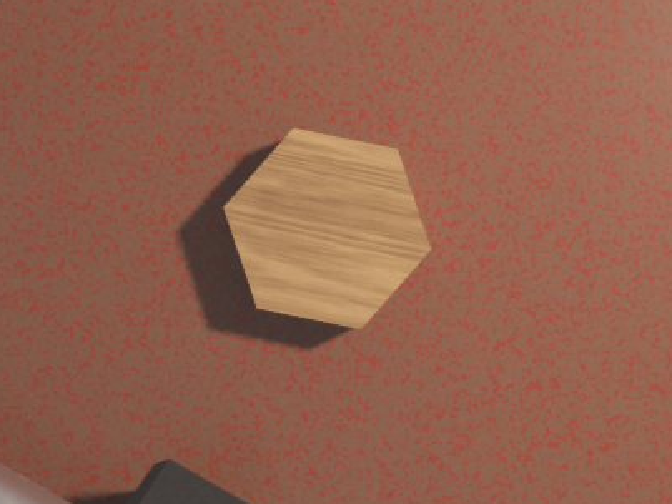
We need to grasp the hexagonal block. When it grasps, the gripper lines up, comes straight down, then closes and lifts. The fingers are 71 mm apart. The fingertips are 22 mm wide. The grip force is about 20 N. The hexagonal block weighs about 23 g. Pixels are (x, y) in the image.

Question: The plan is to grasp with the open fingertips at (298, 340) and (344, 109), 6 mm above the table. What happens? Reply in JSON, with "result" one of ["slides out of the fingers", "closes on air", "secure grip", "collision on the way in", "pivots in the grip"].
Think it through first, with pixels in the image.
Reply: Way in: clear.
The fingers overlap it by 9 mm from their tips.
Width at the pads: 53 mm
Once gripped, the pads press on it head-on.
Weight: about 23 g
Center of mass: (328, 229), 2 mm horizontally from the middle of where it's gripped
The pads can hold that.
Answer: {"result": "secure grip"}
